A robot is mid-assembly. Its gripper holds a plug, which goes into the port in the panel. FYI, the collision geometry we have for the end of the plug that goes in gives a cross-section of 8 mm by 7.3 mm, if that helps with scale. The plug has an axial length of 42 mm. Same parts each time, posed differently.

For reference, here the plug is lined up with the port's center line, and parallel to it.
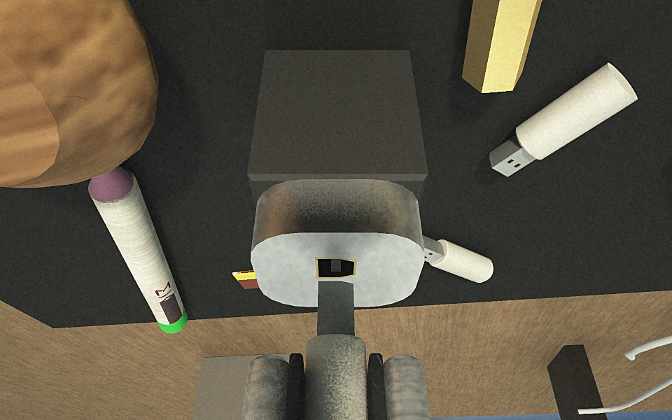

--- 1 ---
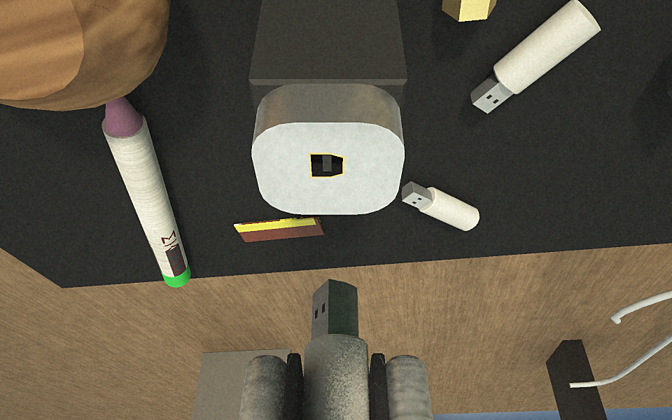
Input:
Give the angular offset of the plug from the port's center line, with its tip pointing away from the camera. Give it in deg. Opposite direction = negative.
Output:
0
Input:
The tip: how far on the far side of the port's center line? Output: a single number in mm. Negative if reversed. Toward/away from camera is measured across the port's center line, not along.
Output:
3.0

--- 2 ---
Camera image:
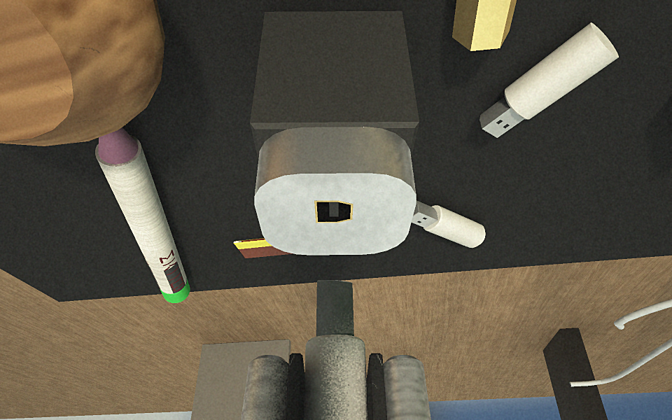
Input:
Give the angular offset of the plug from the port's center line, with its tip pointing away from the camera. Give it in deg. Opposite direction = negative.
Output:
0
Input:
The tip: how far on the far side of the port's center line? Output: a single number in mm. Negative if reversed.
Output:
0.2

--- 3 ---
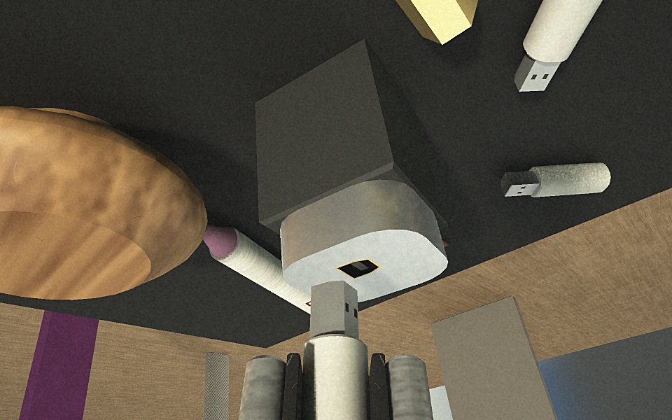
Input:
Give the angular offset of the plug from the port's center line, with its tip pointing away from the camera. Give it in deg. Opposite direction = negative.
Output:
3
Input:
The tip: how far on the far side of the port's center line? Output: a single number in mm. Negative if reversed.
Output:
-11.7

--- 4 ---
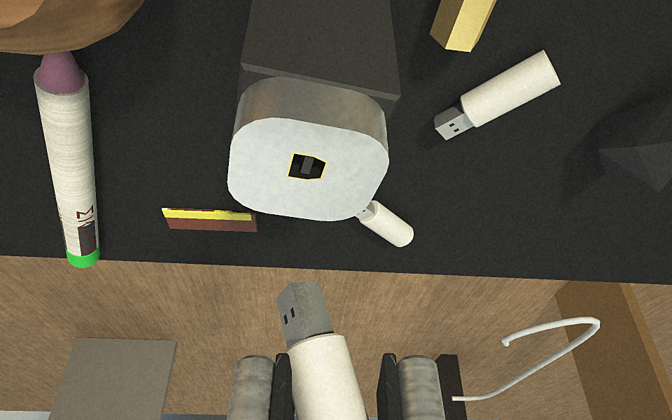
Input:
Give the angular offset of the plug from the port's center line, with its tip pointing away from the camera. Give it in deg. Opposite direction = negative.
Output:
-4
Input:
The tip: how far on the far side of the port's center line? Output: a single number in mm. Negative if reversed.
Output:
4.4

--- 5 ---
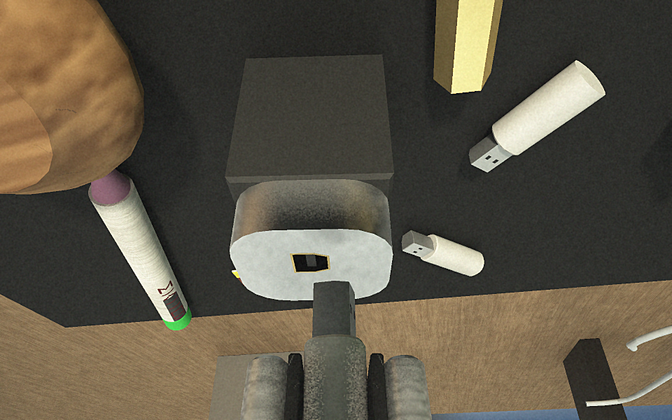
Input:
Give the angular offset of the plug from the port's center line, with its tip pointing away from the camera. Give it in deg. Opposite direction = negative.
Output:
0
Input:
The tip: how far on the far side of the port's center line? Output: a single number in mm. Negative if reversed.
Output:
-5.6

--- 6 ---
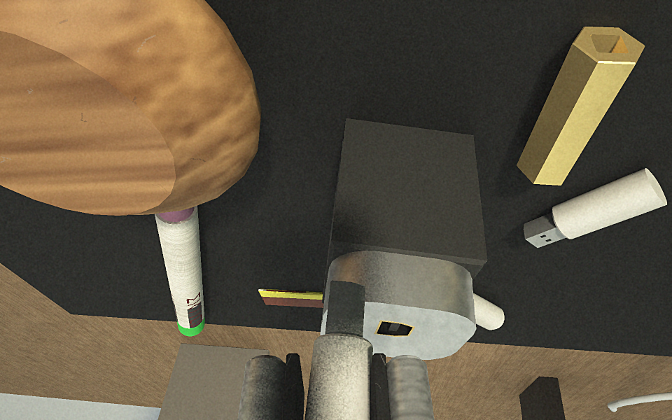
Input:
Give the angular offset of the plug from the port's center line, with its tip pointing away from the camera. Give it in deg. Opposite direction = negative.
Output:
1
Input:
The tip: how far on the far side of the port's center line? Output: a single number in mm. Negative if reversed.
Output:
-21.3

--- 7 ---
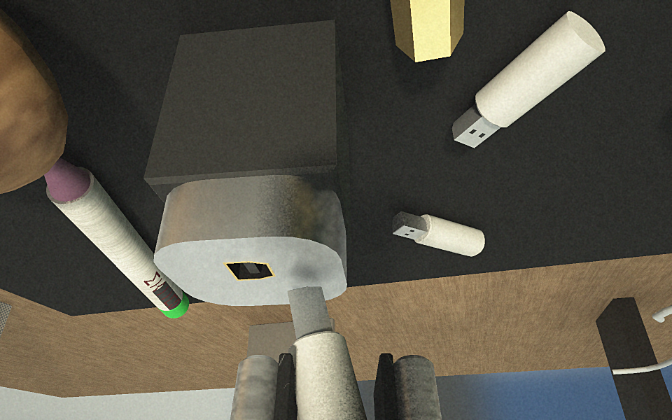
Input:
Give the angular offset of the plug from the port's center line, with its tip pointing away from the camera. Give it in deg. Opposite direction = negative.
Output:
14
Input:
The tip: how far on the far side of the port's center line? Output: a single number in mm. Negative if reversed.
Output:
6.1
